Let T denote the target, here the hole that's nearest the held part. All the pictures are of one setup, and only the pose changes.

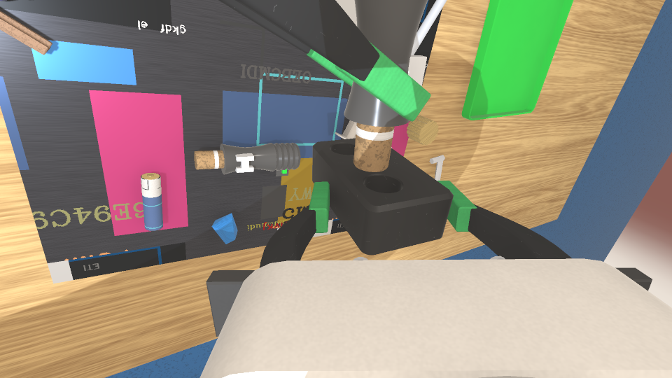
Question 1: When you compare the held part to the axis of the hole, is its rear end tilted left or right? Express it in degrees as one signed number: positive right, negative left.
0
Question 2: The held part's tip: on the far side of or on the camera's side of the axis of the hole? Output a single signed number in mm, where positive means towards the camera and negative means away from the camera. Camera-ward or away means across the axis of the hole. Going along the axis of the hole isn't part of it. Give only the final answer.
-3.2
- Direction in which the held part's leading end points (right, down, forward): [-0.05, 0.87, 0.49]

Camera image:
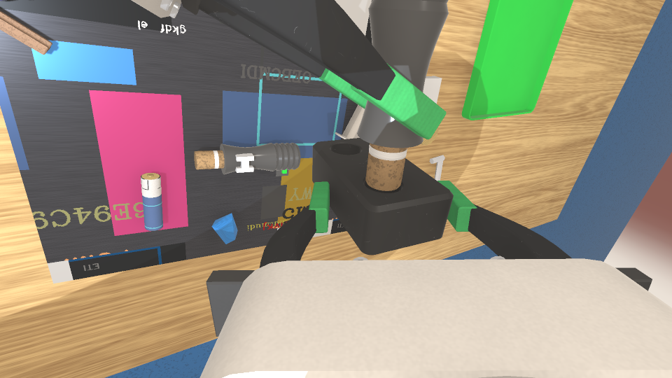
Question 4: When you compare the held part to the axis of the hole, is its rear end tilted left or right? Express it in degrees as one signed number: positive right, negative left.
0
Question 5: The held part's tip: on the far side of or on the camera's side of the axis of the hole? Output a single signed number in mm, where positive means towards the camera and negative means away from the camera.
0.0
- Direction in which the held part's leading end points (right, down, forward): [-0.05, 0.87, 0.49]
